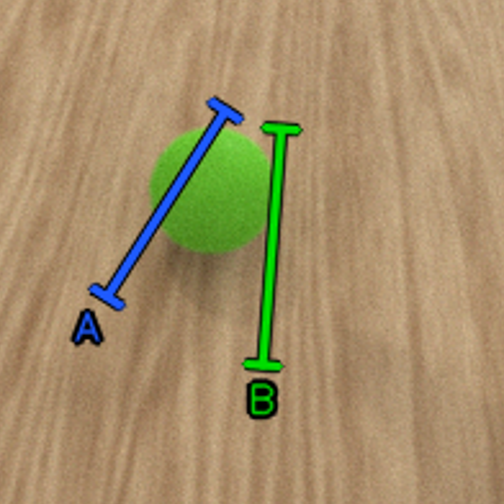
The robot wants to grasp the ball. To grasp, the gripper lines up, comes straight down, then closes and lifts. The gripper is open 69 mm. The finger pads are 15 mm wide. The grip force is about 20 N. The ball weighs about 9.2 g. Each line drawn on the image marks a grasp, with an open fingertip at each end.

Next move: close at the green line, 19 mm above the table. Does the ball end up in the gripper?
No
